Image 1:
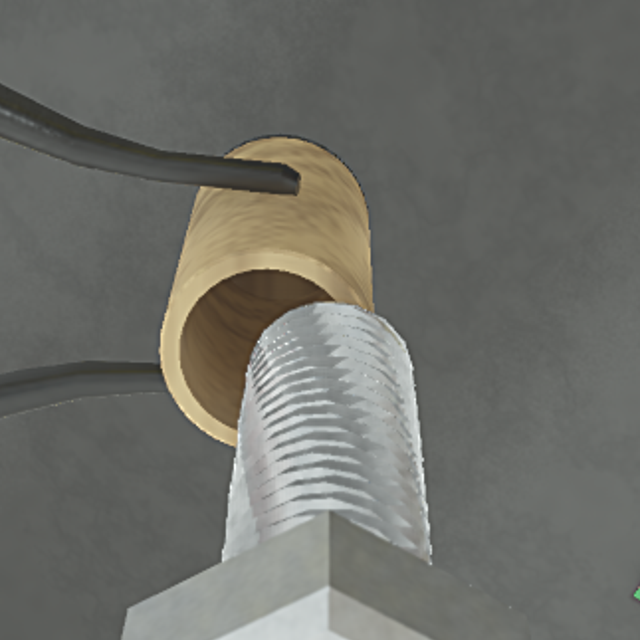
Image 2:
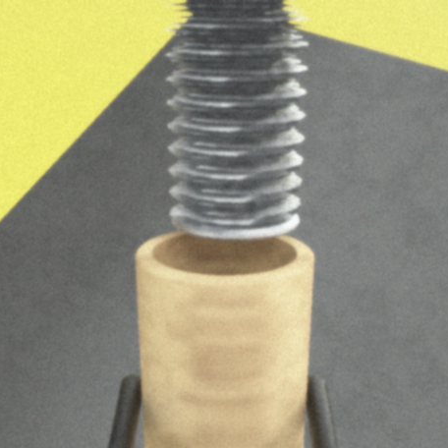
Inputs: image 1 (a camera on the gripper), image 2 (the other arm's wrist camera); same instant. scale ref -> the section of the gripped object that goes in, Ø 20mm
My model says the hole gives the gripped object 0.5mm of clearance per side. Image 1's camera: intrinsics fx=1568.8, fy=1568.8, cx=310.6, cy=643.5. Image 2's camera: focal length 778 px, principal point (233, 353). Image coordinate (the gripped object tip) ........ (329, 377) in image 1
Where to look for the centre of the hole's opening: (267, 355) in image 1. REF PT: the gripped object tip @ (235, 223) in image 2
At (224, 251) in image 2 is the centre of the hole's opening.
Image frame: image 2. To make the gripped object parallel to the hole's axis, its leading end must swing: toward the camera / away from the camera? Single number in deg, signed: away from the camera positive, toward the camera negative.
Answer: 0
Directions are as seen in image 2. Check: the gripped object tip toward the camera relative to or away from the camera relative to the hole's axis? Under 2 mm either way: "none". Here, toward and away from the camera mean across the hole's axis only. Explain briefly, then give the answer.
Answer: Image 2: leading end at (235, 223), hole at (224, 251)
Image 1: leading end at (329, 377), hole at (267, 355)
Let g be the gap along the axis, d the offset away from image 2's camera, and s the offset to the right in image 2
s ≈ 1.5 mm
In image 2 it looks 4.2 mm out along the axis: 0.95 g + 0.31 d = 4.2
In image 1 it looks 7.5 mm across the axis (right is positive): 1.0 d + 0.04 s = 7.5
Solving: g = 2.0 mm, d = 7.4 mm
=> away
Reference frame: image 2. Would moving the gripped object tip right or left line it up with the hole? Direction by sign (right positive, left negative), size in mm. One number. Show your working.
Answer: Leading end at (235, 223), hole at (224, 251)
Gap along the axis ≈ 2.1 mm
Pushed straight in, it lands at (234, 236)
Its miss has a component of 10.0 px right
Scale that way ≈ 6.71 px/mm
Offset = 10.0 / 6.71 = 1.5 mm
=> -1.5
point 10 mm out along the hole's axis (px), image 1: (264, 388)
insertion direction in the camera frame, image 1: [0.01, -0.53, 0.85]
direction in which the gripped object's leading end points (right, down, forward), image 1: [0.01, -0.53, 0.85]
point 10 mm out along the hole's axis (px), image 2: (225, 182)
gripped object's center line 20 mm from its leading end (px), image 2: (236, 85)
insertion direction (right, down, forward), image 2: [-0.01, 0.90, 0.43]
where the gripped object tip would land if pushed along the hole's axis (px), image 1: (329, 371)
